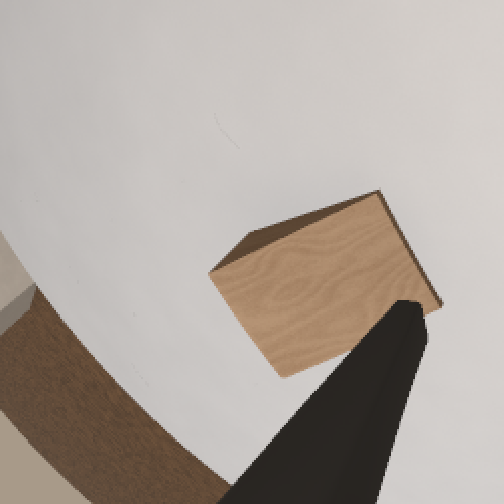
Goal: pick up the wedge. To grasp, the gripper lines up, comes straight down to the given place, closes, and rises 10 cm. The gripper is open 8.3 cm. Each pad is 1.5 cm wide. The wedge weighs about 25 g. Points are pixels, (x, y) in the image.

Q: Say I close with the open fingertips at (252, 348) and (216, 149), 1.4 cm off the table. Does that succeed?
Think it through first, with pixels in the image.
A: Way in: clear.
The fingers overlap it by 1.4 cm from their tips.
They meet a corner or a slope.
That's too steep for friction to hold.
Answer: No.
